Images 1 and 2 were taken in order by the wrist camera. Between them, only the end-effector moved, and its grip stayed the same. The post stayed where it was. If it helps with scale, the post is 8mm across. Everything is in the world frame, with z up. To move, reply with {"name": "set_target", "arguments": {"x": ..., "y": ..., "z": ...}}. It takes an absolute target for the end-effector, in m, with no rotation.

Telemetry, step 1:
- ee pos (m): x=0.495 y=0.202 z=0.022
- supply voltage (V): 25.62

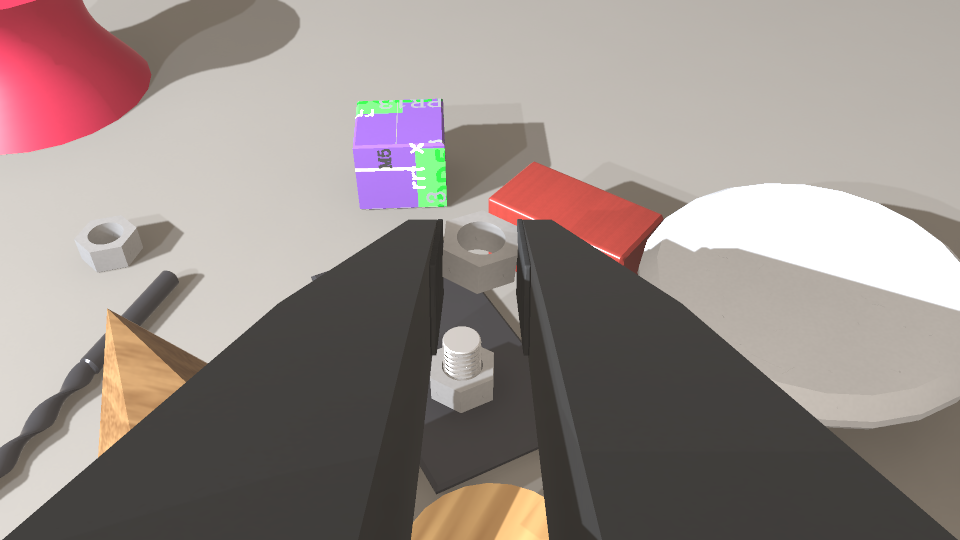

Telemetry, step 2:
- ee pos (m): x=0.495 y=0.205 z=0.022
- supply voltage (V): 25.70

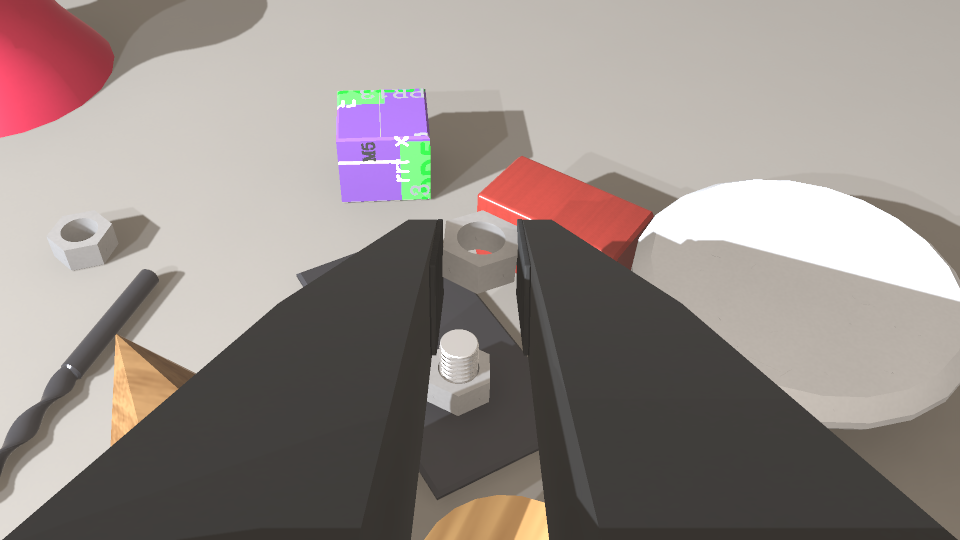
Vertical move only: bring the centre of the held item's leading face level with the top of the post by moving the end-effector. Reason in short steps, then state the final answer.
Now at x=0.495 y=0.205 z=0.022
Move by x=0.000 y=0.000 z=-0.024
x: 0.495 + 0.000 = 0.495
y: 0.205 + 0.000 = 0.205
z: 0.022 - 0.024 = -0.002
Answer: {"name": "set_target", "arguments": {"x": 0.495, "y": 0.205, "z": -0.002}}
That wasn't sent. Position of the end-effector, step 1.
x=0.495 y=0.202 z=0.022
